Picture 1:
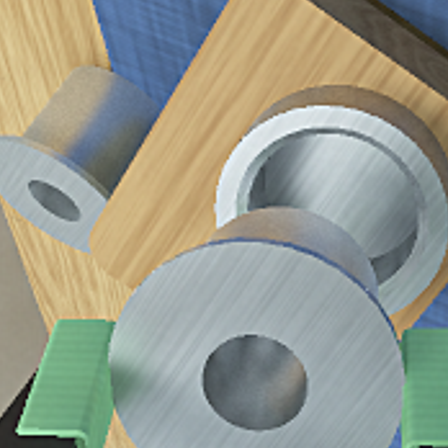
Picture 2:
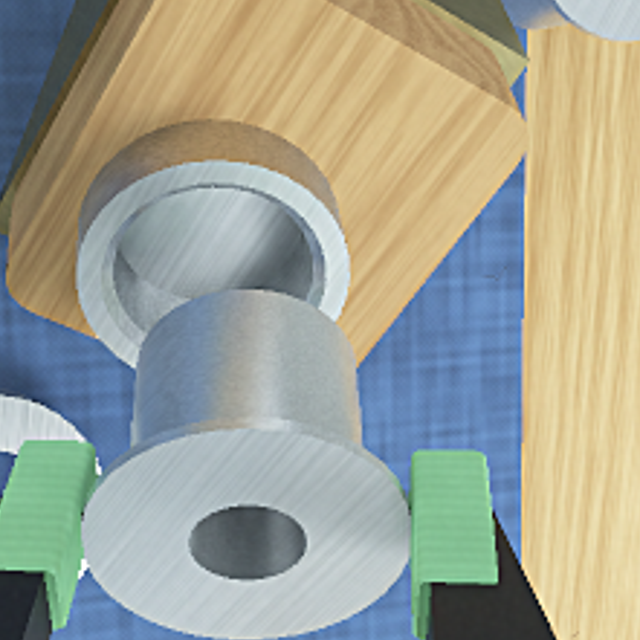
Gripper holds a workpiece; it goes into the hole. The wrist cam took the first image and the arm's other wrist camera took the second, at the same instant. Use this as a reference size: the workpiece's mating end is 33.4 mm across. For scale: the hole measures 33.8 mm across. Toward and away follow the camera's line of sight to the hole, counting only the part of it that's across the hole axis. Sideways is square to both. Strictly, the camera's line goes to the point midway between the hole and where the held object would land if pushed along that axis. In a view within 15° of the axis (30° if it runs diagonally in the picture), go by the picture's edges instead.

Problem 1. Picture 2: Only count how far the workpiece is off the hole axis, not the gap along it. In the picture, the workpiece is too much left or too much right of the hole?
Too much right
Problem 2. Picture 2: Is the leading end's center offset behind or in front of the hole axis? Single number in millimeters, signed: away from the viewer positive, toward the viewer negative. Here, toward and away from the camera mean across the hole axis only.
-2.6
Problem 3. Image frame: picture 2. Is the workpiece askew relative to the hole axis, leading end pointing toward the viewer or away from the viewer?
Toward
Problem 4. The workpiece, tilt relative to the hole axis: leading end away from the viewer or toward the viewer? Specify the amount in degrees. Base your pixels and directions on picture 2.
Toward, 4°
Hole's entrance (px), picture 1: (330, 221)
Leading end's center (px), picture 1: (283, 298)
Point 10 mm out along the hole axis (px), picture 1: (321, 242)
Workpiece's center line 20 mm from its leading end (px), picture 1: (267, 346)
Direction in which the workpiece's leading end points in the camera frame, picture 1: [0.10, -0.44, 0.89]
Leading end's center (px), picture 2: (246, 373)
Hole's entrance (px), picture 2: (214, 281)
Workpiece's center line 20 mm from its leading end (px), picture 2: (247, 471)
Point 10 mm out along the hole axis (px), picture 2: (218, 317)
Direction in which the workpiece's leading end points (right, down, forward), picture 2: [-0.04, -0.75, 0.66]
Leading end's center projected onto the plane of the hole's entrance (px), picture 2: (234, 266)
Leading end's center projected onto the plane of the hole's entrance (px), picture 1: (313, 233)
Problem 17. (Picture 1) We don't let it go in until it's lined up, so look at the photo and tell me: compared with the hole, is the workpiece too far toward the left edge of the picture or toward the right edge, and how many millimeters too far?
Toward the left edge, 2.2 mm
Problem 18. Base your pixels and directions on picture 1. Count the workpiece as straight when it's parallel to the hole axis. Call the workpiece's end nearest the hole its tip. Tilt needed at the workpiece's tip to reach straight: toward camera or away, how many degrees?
Toward, 6°
